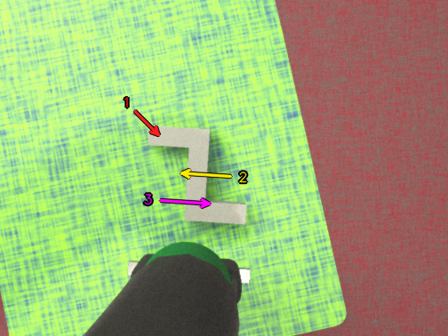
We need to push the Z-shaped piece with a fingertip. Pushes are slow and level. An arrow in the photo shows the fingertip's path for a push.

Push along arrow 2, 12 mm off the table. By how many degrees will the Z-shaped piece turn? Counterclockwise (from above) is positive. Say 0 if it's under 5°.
0
